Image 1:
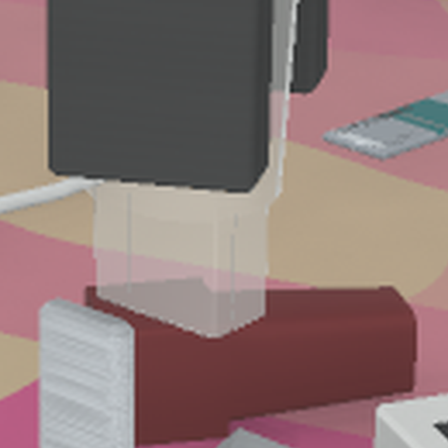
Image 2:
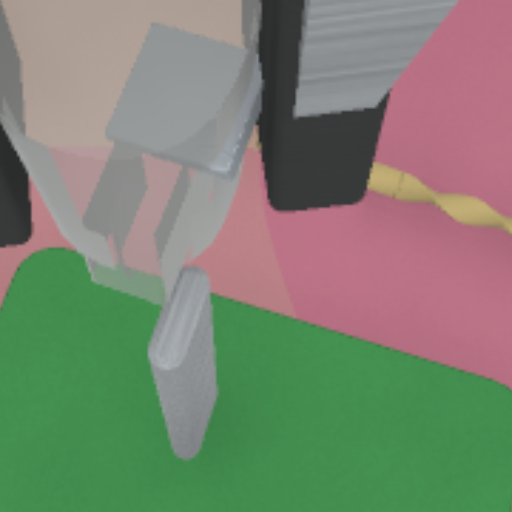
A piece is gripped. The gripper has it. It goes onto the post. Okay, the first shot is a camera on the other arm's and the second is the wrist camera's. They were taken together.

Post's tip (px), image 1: [86, 312]
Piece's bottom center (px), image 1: [179, 306]
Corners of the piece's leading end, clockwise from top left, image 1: [93, 297], [147, 274], [267, 315], [214, 340]
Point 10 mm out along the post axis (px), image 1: [86, 226]
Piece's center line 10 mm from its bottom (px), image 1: [180, 220]
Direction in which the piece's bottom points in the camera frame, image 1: [-0.01, 0.91, 0.42]
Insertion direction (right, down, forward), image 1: [-0.01, 0.91, 0.42]
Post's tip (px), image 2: [178, 313]
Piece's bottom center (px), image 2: [155, 226]
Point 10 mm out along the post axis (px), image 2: [173, 284]
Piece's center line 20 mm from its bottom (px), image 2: [142, 150]
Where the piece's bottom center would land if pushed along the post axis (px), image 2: [156, 230]
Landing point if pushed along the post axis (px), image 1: [179, 317]
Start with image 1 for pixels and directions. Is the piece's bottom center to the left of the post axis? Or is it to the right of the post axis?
Right
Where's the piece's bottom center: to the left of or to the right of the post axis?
Right
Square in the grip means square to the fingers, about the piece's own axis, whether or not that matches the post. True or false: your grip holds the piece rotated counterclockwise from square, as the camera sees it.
False
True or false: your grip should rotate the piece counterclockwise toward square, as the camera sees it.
True
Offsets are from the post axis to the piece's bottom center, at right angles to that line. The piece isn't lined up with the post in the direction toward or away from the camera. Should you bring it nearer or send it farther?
Farther
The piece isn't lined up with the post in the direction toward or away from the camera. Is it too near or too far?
Too near
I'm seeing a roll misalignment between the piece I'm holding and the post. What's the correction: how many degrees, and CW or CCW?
2° CCW
